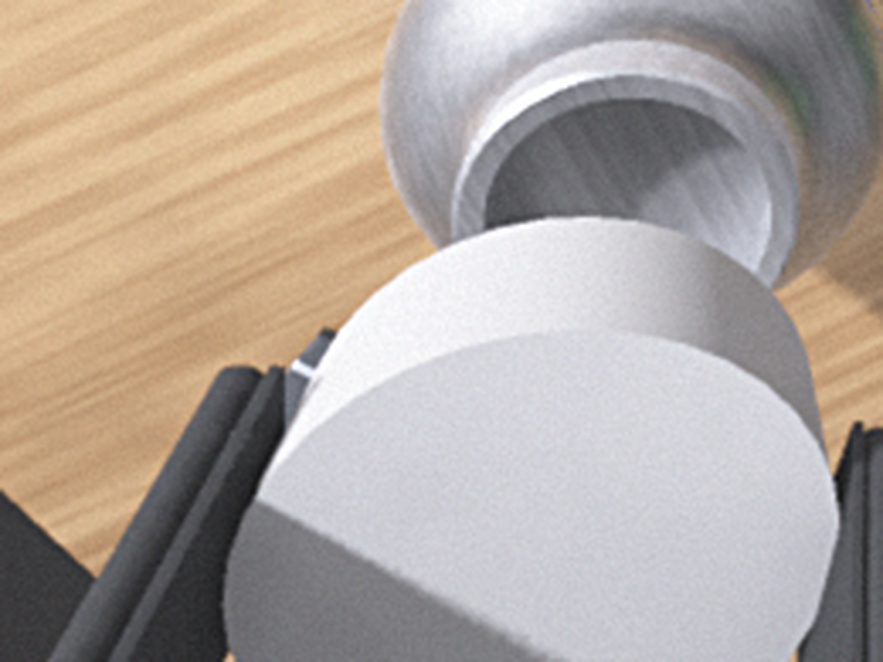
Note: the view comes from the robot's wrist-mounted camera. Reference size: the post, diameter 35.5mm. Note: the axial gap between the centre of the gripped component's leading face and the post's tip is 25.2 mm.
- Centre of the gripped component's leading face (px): (575, 428)
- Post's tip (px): (632, 222)
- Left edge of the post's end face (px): (458, 203)
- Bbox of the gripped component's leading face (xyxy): [303, 217, 812, 622]
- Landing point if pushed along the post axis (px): (604, 285)
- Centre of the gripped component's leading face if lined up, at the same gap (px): (609, 353)

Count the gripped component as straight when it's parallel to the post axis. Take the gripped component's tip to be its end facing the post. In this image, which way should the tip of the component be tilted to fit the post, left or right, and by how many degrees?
Right, 3 degrees

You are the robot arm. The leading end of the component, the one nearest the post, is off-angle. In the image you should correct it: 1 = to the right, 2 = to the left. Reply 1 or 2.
1

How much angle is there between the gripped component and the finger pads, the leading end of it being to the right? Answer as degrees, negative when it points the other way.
-5

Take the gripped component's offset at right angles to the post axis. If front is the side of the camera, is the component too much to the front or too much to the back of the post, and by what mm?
Too much to the back, 7.9 mm.

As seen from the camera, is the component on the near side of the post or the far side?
far
